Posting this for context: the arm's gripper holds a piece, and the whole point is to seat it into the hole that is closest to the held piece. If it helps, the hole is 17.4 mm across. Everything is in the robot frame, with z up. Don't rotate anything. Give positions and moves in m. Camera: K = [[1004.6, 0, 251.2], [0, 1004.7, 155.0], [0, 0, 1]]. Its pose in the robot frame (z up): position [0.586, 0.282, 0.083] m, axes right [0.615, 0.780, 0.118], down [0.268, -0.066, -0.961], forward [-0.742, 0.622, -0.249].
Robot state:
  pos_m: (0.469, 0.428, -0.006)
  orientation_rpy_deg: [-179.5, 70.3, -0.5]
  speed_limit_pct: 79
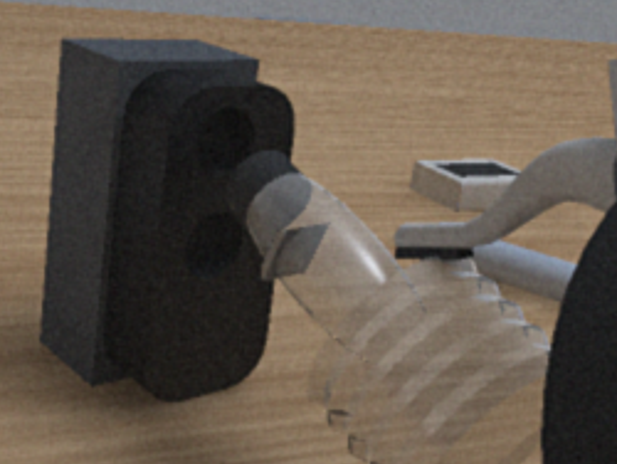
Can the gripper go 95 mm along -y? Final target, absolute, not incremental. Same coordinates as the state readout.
(0.469, 0.333, -0.006)

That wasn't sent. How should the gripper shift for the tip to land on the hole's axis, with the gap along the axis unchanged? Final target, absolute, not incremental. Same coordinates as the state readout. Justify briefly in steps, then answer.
Now at (0.469, 0.428, -0.006)
Move by (0.000, 0.000, 0.005)
x: 0.469 + 0.000 = 0.469
y: 0.428 + 0.000 = 0.428
z: -0.006 + 0.005 = -0.001
=> (0.469, 0.428, -0.001)
